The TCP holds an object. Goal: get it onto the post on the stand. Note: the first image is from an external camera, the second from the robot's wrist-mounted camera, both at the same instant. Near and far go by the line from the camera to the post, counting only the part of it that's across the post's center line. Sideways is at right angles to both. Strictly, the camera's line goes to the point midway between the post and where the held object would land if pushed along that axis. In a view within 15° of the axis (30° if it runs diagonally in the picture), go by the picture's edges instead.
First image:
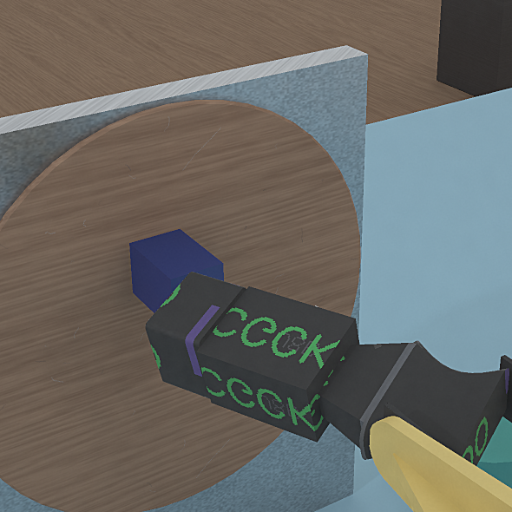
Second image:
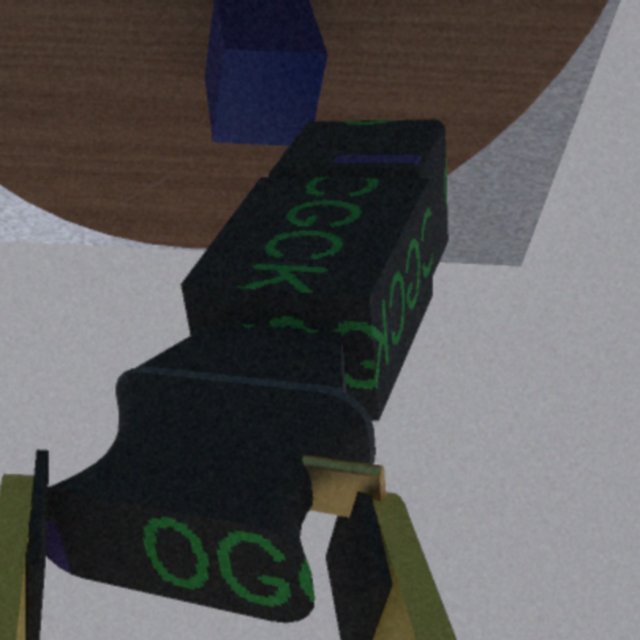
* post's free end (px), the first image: (198, 297)
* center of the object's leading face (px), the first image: (177, 326)
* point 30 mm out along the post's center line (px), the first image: (258, 349)
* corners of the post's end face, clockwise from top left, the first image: (170, 279), (223, 263), (224, 314), (173, 331)
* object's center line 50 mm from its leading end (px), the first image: (356, 386)
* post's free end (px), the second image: (268, 99)
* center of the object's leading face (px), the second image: (376, 184)
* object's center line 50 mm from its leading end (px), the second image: (265, 376)
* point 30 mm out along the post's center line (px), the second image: (290, 197)
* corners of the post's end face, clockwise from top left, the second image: (224, 49), (327, 54), (309, 147), (212, 142)
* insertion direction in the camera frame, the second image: [0.03, -0.65, 0.76]
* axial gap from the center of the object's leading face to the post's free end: 16.8 mm
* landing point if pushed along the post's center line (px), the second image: (357, 131)
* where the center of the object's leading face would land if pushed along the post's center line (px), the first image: (146, 297)
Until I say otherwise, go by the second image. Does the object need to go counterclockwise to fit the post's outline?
No
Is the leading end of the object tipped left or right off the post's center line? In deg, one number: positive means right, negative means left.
23
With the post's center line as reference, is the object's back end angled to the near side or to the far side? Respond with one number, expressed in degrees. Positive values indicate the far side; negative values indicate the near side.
-10
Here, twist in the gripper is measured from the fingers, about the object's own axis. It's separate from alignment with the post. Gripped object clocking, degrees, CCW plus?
+16°
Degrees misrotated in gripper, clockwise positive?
-16°
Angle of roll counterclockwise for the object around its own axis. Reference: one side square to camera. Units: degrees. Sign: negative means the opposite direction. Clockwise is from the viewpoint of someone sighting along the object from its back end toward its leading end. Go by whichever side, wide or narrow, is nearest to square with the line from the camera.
30
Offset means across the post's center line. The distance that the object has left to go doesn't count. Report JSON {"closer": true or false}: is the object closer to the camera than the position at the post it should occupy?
{"closer": false}
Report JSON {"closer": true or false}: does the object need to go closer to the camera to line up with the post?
{"closer": true}
